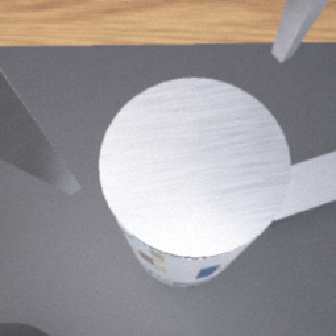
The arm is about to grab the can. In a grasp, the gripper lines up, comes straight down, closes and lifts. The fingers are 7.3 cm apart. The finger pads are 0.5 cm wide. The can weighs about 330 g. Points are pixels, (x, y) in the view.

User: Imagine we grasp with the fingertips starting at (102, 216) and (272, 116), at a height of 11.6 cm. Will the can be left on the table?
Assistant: No
